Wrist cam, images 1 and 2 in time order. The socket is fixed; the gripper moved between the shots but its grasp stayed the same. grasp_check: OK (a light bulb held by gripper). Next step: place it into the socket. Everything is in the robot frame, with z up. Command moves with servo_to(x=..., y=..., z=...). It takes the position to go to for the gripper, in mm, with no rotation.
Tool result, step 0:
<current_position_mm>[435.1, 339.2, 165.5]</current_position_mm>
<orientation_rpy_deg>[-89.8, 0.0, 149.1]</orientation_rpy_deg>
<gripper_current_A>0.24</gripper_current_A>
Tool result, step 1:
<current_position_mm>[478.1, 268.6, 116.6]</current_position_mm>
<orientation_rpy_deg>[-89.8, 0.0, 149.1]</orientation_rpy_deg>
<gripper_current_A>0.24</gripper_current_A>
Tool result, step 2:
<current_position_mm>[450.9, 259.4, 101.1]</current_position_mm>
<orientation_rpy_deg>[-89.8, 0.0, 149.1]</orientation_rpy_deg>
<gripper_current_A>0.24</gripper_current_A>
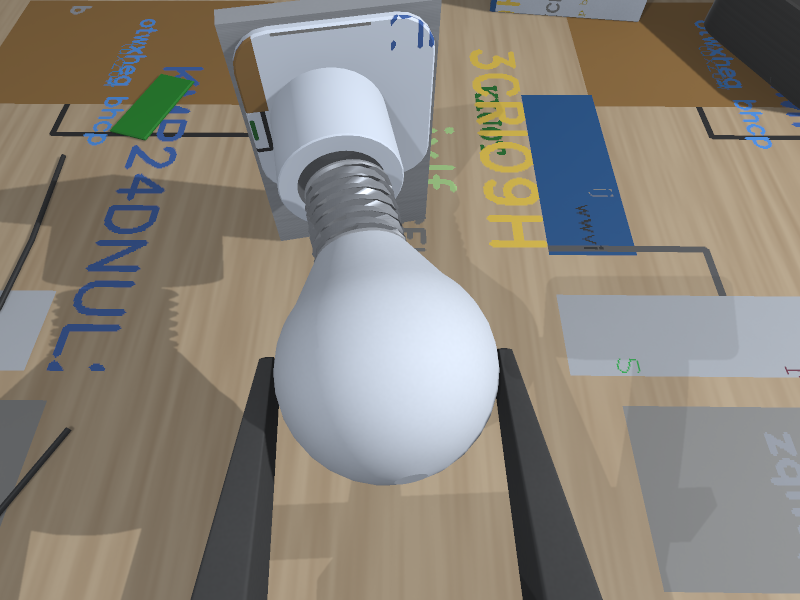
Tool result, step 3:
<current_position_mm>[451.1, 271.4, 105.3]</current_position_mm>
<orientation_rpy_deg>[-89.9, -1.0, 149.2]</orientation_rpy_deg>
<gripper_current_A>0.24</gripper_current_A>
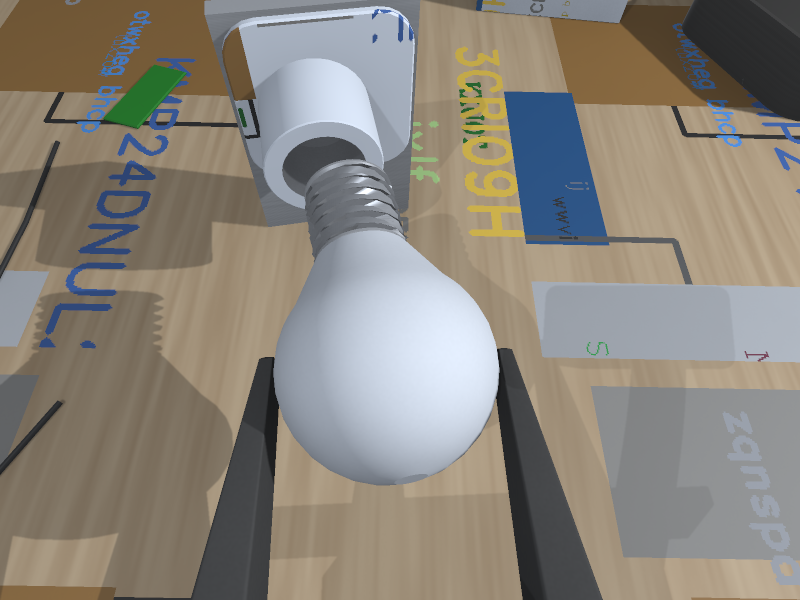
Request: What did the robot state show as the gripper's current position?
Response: [451.1, 271.4, 105.3]

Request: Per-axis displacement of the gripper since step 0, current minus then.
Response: [16.0, -67.8, -60.2]
